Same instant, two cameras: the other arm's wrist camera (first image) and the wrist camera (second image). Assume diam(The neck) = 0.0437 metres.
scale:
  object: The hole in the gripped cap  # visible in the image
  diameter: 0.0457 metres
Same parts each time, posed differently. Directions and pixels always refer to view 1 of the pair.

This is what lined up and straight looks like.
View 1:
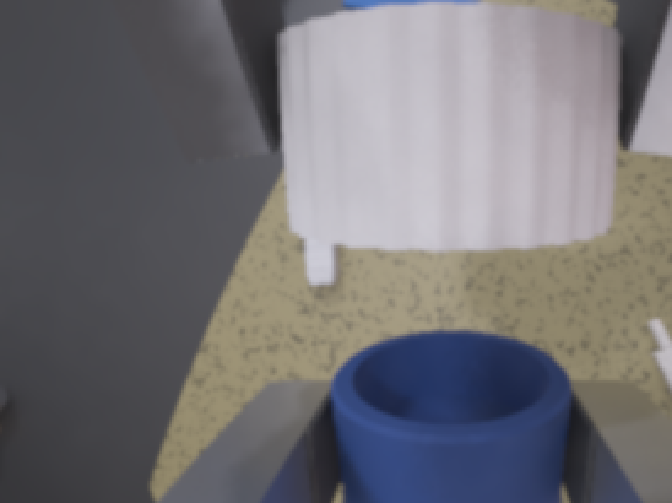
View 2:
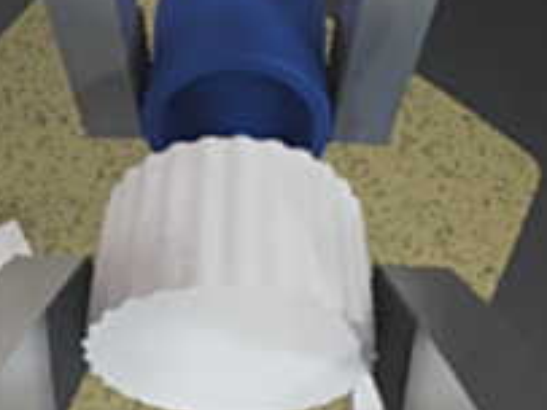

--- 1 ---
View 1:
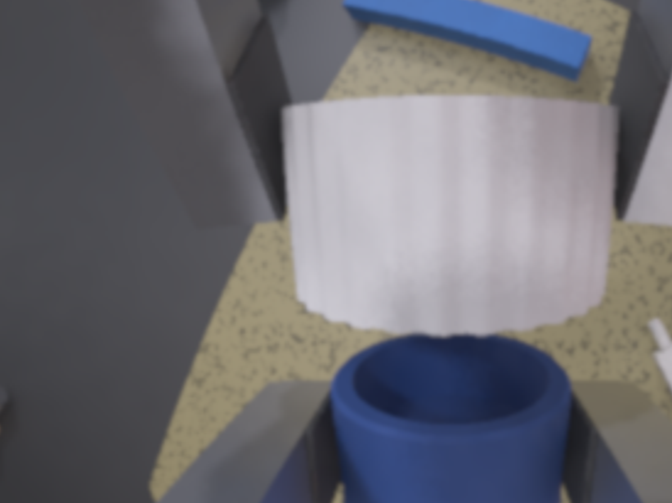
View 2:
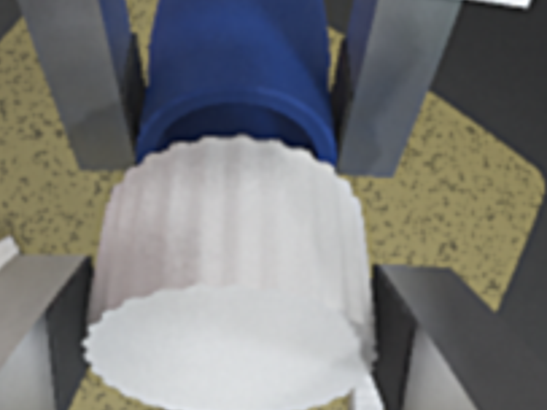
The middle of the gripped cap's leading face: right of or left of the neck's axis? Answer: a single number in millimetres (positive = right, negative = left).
0.0
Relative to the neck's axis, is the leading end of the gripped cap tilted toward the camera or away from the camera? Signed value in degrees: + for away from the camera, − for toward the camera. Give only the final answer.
0
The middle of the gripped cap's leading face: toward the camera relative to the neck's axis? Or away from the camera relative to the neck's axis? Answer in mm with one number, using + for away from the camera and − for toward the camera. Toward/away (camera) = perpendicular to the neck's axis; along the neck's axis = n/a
0.2
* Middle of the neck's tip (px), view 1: (450, 373)
